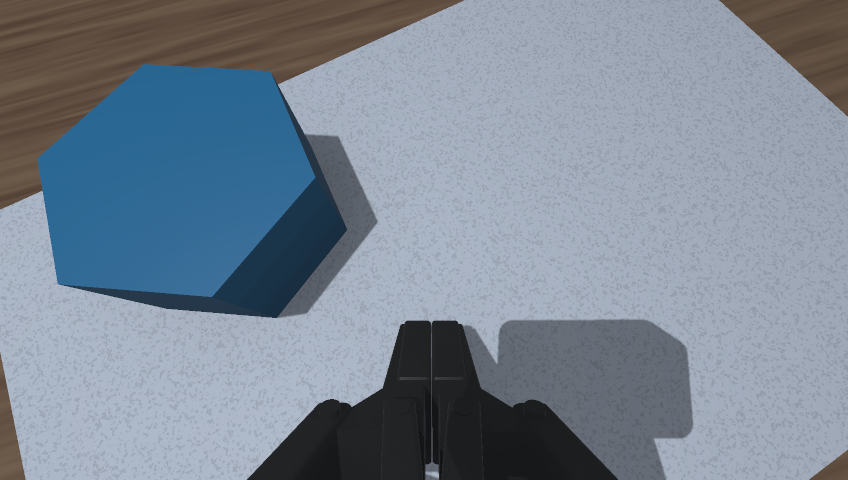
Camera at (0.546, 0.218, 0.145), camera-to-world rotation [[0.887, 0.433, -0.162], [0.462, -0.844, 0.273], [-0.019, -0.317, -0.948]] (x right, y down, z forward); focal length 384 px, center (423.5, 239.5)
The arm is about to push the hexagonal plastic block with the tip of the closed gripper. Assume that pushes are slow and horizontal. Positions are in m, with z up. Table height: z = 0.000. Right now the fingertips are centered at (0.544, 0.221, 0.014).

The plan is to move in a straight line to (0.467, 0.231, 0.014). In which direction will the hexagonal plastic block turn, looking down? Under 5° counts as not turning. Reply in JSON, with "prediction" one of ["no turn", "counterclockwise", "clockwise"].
{"prediction": "no turn"}
